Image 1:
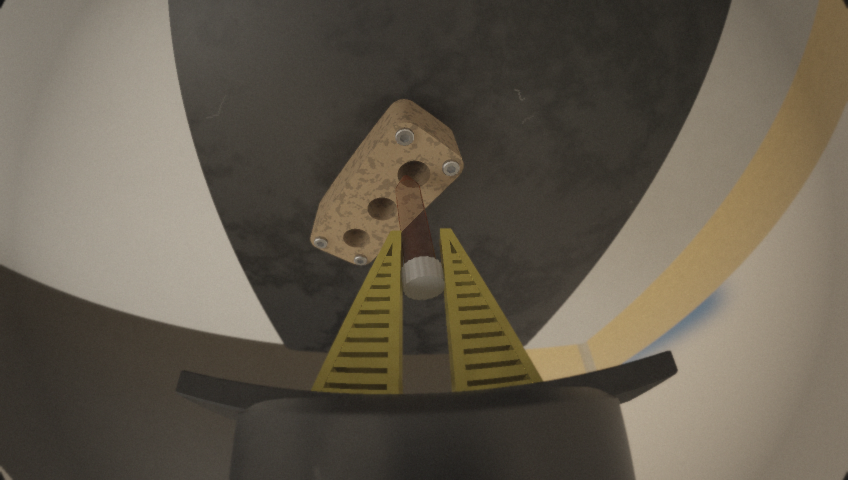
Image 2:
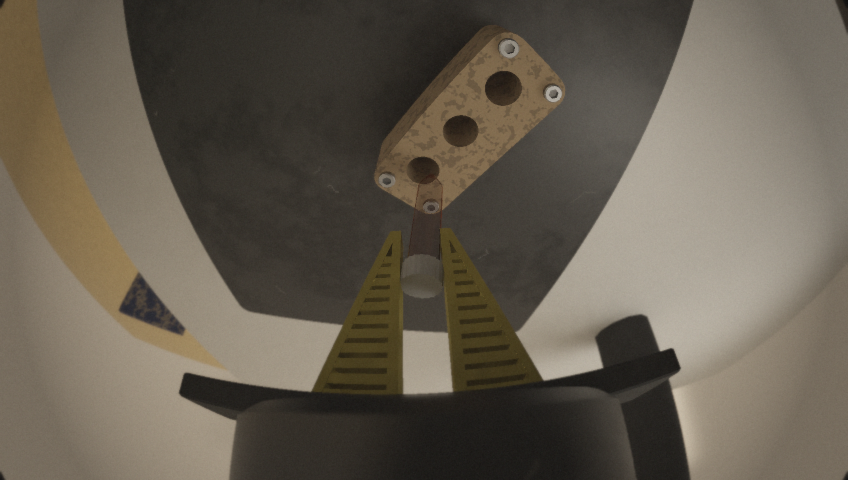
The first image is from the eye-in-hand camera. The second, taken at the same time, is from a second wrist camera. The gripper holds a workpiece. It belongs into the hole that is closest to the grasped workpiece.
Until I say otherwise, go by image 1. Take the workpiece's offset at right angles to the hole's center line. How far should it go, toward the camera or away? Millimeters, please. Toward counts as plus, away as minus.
-0.7 mm
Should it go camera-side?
No.
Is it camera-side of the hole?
Yes.
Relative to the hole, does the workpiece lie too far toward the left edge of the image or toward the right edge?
It lies too far toward the left edge.
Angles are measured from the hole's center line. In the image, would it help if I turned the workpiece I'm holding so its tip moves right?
Yes
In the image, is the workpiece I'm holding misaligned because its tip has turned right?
No
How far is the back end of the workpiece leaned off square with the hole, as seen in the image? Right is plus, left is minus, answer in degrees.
3.7°
